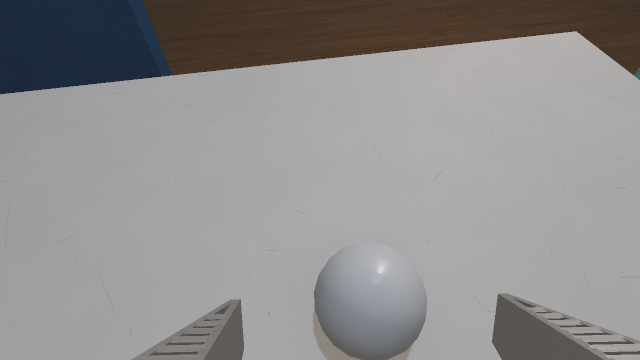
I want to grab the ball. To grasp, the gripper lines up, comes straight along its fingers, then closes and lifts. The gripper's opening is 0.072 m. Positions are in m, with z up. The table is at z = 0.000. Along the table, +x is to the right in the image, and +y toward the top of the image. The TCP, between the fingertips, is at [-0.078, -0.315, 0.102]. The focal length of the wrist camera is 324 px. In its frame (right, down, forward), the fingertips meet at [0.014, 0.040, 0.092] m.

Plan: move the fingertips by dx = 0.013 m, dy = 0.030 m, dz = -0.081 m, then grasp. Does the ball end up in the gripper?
Yes.

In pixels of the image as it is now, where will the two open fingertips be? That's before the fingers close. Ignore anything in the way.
[303, 301] and [436, 298]

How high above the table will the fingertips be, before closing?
0.022 m

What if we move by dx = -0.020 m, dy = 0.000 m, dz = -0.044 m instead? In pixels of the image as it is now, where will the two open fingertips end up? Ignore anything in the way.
[212, 352] and [395, 347]

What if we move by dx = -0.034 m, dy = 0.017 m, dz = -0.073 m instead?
[206, 323] and [351, 320]
